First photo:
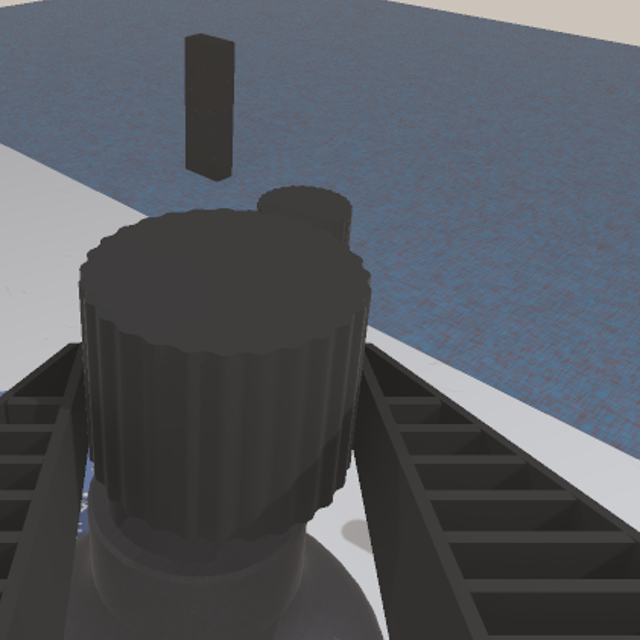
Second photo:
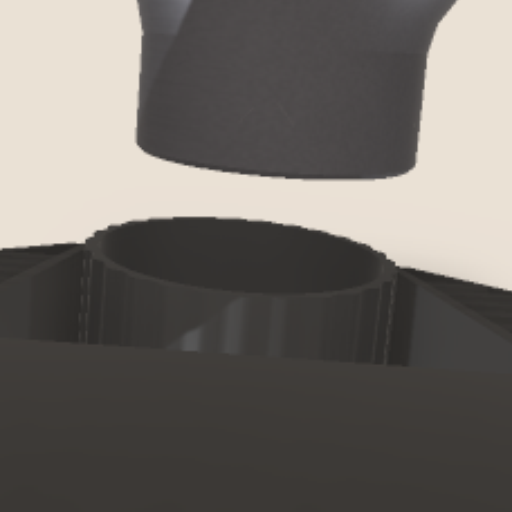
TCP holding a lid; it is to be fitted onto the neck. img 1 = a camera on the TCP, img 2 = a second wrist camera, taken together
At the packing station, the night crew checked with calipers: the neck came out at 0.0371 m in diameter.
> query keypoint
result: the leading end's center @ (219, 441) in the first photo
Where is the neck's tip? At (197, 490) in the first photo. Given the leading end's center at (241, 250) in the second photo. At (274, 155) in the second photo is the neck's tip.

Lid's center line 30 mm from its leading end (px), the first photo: (224, 277)
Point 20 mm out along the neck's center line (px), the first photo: (198, 394)
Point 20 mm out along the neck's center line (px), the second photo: (262, 299)
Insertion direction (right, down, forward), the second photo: [0.08, -0.99, -0.14]
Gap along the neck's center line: 13 mm
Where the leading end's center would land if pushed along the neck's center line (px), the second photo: (249, 156)
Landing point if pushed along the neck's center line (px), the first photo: (218, 501)
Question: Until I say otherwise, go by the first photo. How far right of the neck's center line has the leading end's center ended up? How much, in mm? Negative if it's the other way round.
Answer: 3
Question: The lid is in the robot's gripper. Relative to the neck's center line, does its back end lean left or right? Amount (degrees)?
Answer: Right, 0.4°
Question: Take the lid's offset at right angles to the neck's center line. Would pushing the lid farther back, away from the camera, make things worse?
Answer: No
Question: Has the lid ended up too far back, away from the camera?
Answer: No
